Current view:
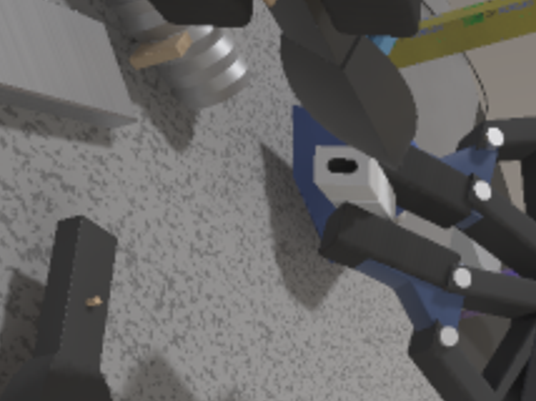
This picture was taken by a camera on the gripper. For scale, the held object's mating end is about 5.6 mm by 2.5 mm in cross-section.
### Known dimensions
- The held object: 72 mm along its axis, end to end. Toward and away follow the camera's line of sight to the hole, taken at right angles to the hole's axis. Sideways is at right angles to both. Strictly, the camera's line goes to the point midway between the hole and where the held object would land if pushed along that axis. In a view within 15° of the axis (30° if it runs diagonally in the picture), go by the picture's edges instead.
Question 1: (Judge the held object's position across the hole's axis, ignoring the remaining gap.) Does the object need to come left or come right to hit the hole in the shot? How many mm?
Left, 8.6 mm
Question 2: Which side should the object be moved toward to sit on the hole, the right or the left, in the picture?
left
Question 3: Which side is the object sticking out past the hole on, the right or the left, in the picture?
right
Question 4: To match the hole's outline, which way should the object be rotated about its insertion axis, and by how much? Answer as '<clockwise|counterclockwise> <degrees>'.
counterclockwise 27
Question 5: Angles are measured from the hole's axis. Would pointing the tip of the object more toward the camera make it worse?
No
